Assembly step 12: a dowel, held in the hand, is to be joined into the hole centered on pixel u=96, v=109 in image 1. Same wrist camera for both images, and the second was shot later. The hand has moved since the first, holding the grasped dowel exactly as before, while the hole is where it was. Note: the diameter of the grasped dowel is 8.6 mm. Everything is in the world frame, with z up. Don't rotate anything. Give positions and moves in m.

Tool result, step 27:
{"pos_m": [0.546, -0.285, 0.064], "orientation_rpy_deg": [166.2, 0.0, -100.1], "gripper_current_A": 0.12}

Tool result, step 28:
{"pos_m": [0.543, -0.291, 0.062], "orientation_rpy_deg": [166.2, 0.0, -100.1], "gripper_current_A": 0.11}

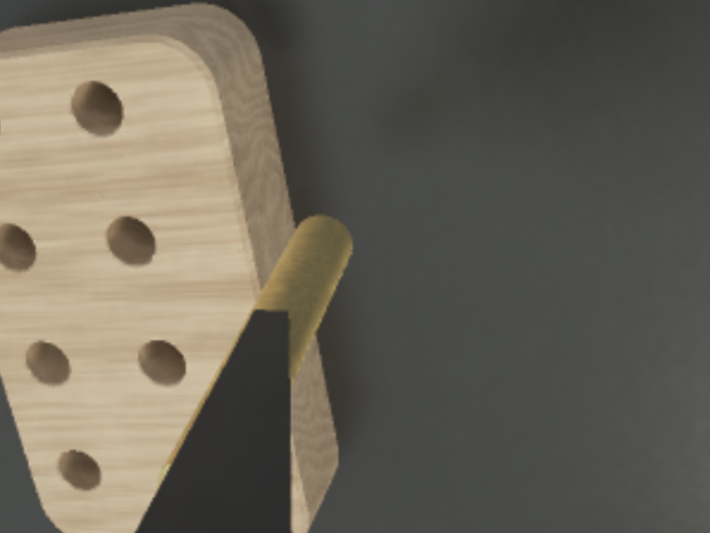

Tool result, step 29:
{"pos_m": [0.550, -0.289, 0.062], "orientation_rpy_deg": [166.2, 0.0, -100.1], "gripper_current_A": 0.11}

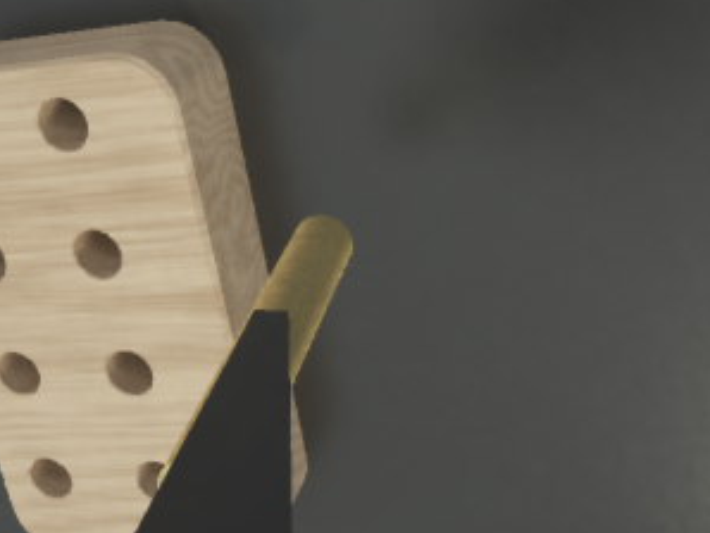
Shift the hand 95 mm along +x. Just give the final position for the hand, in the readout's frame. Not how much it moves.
[0.645, -0.289, 0.062]

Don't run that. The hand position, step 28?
[0.543, -0.291, 0.062]

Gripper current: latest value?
0.11 A
